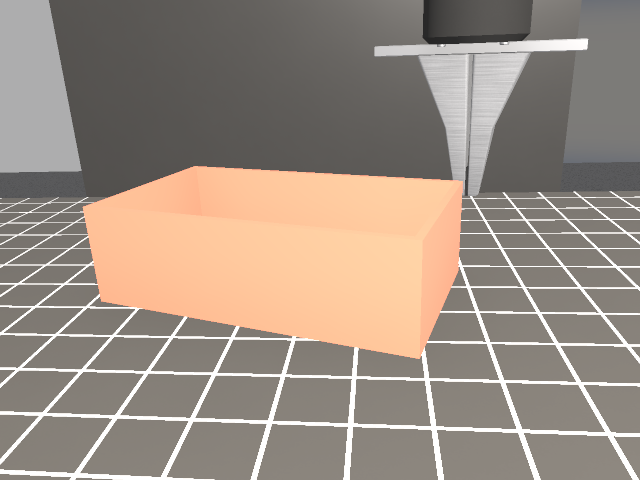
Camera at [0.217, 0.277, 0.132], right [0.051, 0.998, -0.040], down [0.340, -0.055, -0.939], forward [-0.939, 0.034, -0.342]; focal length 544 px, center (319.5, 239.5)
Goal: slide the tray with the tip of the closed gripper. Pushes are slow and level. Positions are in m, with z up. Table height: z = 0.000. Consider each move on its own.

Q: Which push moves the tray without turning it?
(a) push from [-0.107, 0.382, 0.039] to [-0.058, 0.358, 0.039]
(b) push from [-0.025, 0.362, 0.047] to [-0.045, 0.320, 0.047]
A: (b)

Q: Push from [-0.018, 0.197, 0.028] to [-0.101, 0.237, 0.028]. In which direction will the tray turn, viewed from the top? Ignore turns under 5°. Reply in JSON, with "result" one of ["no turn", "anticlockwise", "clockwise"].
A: {"result": "clockwise"}

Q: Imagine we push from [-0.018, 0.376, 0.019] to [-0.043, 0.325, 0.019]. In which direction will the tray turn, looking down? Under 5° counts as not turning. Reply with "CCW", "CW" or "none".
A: none

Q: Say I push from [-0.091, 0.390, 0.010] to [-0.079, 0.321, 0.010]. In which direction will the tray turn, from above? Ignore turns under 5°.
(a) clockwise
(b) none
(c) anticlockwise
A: a

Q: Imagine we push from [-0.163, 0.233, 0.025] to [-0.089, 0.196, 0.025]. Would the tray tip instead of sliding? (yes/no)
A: no
